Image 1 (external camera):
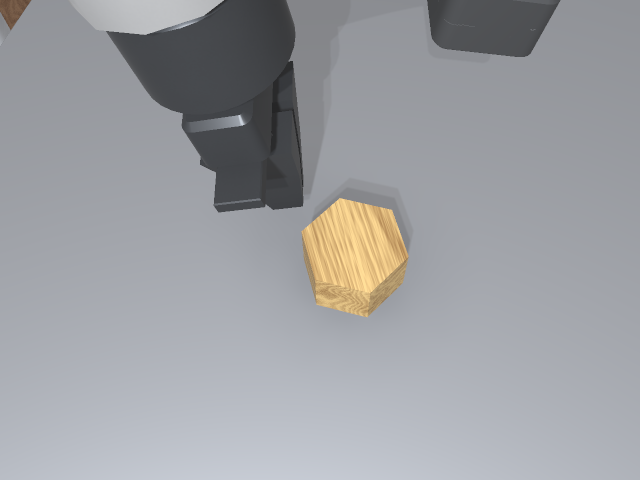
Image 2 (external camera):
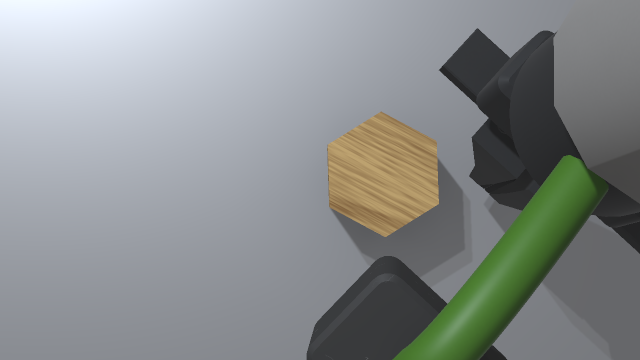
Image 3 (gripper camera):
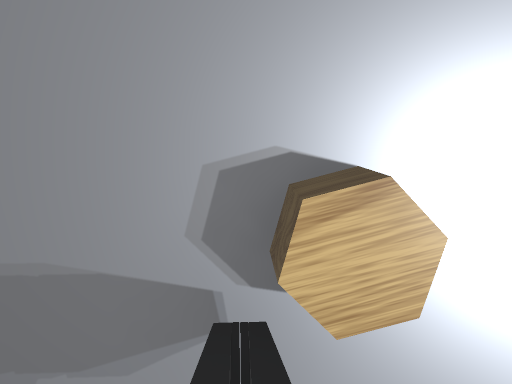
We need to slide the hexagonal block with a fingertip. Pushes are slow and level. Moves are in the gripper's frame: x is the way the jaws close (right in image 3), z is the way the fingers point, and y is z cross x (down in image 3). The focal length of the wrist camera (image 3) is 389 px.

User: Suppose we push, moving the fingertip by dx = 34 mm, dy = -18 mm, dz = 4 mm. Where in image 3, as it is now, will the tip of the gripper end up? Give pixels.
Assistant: (349, 282)

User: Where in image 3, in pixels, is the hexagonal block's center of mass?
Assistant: (348, 245)

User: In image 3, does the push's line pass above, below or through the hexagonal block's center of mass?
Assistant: Below it

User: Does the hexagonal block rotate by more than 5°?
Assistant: Yes
